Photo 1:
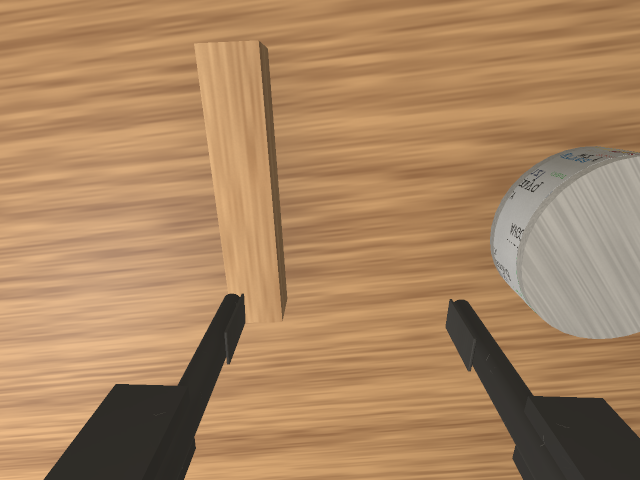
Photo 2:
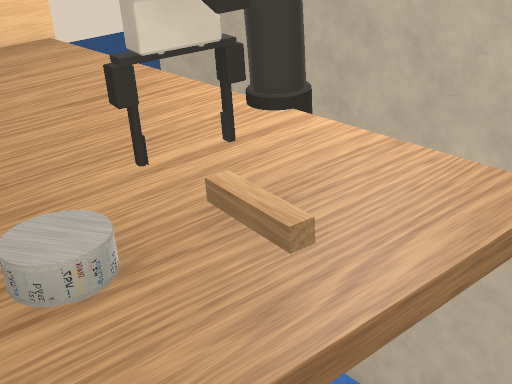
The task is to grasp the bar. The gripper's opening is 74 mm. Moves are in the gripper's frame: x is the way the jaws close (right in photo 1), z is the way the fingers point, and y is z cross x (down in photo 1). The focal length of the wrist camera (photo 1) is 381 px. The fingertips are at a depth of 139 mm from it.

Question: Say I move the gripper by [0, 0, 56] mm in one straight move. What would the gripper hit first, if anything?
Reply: The bar

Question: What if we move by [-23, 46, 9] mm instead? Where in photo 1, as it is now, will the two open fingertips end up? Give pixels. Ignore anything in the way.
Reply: [202, 389] and [373, 394]

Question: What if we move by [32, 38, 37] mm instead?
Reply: [328, 338] and [479, 342]

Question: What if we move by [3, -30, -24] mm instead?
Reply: [232, 257] and [495, 264]

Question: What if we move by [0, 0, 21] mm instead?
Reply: [255, 281] and [432, 286]

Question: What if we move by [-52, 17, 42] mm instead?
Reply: [159, 292] and [310, 296]

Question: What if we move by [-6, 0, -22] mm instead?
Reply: [210, 342] and [447, 348]
